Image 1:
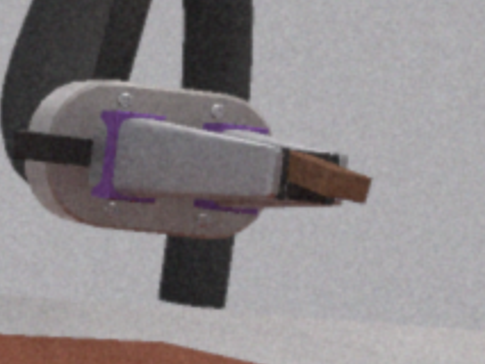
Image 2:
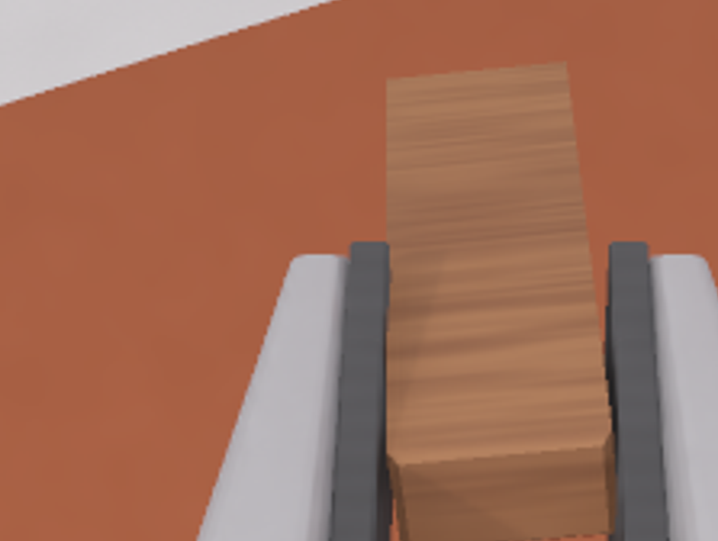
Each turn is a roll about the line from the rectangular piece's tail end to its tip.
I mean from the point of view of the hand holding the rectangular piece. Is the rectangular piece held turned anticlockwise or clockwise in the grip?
Anticlockwise
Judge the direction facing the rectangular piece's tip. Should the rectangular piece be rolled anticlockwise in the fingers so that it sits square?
Yes
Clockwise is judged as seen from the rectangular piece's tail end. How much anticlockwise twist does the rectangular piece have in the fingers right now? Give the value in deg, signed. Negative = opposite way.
5
